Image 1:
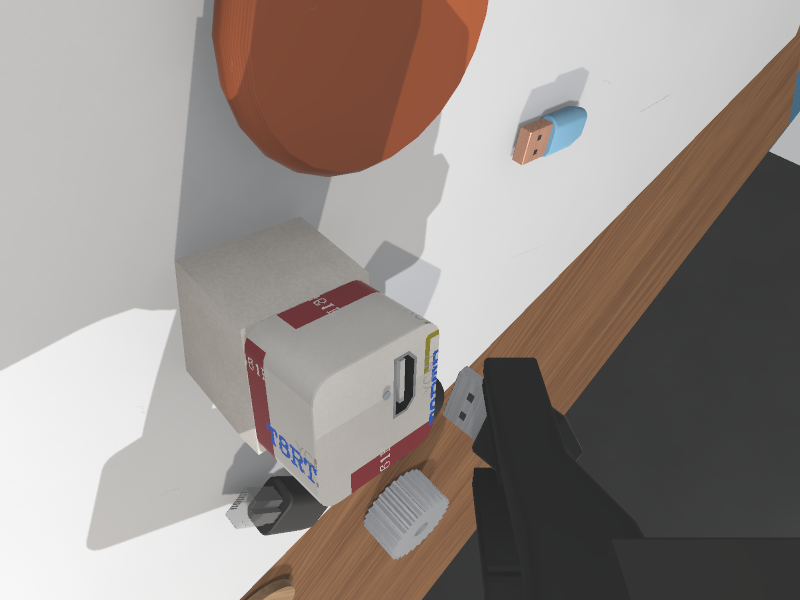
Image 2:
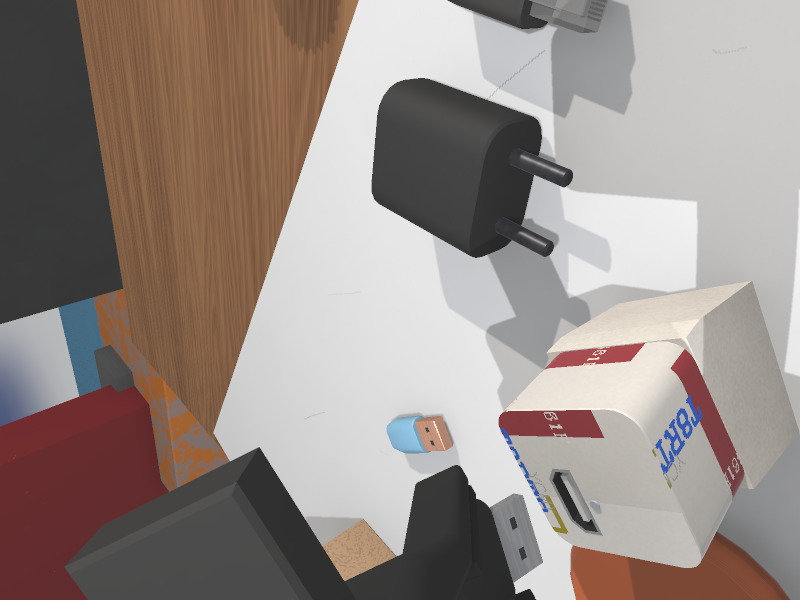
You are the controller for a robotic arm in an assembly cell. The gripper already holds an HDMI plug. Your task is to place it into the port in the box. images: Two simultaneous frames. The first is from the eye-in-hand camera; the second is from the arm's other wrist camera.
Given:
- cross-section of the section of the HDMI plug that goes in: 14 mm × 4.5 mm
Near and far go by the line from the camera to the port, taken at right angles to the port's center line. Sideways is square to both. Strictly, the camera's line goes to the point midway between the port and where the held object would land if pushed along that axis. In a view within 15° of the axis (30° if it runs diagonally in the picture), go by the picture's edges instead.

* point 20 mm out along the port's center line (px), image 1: [479, 435]
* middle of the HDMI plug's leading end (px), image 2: [526, 526]
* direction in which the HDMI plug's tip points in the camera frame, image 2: [0.82, -0.26, 0.51]
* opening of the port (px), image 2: [572, 501]
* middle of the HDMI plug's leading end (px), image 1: [456, 388]
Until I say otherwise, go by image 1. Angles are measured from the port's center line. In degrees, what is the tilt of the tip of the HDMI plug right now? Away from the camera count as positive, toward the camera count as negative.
-15°
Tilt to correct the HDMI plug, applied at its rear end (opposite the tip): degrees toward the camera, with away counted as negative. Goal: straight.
15°
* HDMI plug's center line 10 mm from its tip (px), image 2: [488, 549]
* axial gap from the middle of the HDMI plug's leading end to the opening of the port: 8.2 mm
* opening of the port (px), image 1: [404, 383]
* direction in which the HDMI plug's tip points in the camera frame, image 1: [-0.74, -0.55, 0.37]
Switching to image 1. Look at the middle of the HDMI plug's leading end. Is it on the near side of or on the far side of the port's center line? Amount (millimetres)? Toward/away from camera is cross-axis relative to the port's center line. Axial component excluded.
4.2 mm to the far side
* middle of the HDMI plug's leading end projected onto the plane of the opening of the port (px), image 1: [427, 368]
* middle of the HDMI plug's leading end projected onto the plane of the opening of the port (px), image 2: [547, 498]
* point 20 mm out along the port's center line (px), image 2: [518, 575]
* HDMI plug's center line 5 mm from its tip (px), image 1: [475, 403]
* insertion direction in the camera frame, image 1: [-0.69, -0.41, 0.60]
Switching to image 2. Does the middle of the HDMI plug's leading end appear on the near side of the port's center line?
no
